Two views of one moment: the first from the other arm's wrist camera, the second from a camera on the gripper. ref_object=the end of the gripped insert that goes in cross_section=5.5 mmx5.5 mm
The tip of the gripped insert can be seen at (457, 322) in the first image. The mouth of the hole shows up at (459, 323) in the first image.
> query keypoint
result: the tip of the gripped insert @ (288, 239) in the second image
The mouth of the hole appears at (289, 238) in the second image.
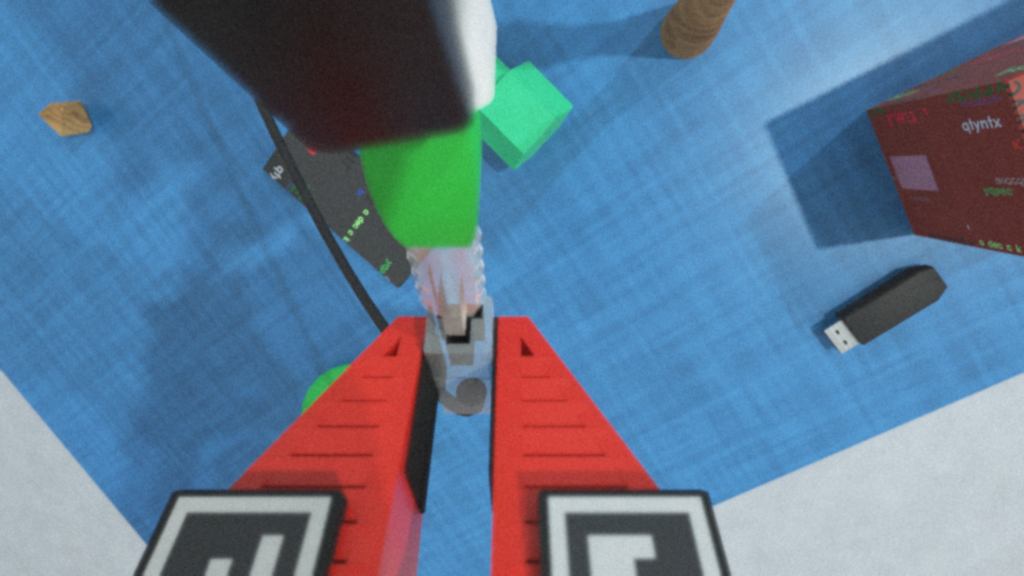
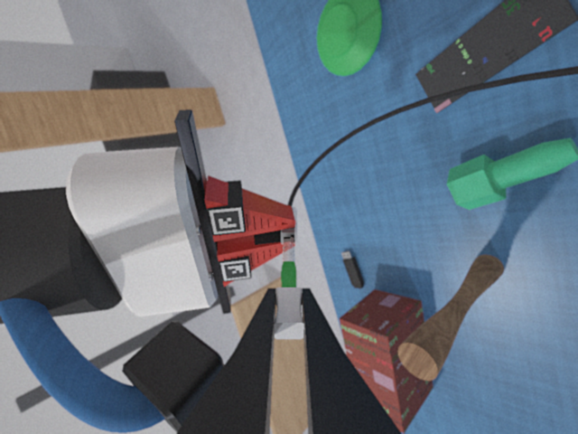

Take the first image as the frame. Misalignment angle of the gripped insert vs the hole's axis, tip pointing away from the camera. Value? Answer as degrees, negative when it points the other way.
0
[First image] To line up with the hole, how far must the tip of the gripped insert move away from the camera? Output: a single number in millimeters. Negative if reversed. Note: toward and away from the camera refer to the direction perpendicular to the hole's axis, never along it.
0.2
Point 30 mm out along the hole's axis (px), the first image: (427, 145)
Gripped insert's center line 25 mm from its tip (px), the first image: (432, 183)
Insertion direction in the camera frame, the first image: [0.00, 0.56, 0.83]
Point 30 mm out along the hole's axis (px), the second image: (289, 282)
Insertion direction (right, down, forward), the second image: [0.00, -0.62, 0.78]
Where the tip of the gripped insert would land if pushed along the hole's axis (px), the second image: (288, 238)
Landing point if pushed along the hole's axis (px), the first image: (458, 325)
